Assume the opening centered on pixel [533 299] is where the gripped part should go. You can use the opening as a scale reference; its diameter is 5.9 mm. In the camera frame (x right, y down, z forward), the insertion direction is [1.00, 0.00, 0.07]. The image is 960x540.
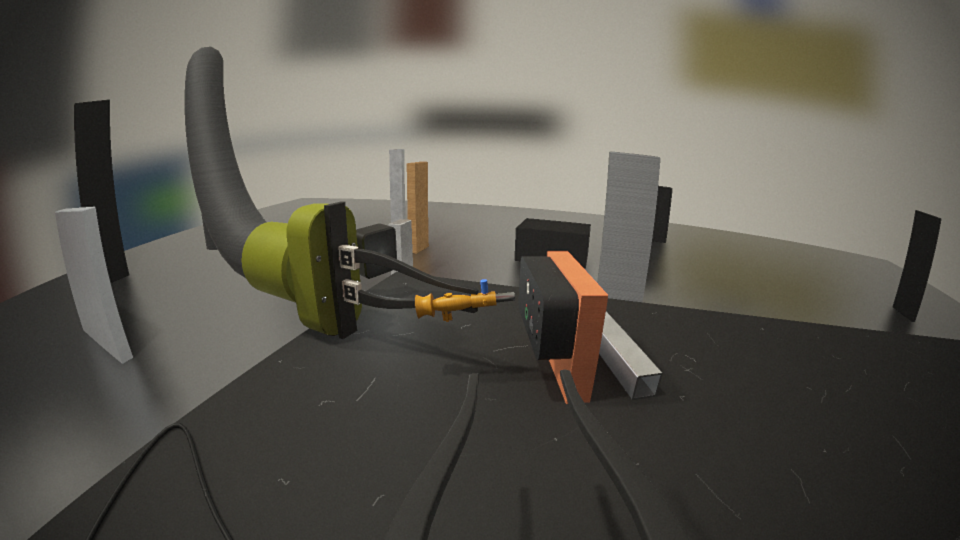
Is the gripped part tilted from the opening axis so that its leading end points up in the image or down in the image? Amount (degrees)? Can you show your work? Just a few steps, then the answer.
Leading end at [514, 296]
50 mm back along its center line: [438, 304]
If it were straight, that would be at [437, 296]
The difference has a component of 8.0 px down in the image
At about 1.54 px/mm, that's 8.0 / 1.54 = 5.2 mm
Its rear end leans asin(5.2 / 50) = 6° that way, so its leading end points up in the image
Final answer: 6 degrees up

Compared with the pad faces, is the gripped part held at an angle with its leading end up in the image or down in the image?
Up
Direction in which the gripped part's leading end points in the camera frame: [0.99, -0.11, -0.01]
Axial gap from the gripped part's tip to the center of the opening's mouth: 11.0 mm
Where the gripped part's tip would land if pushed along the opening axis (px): [531, 296]
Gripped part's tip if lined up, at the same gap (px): [515, 299]
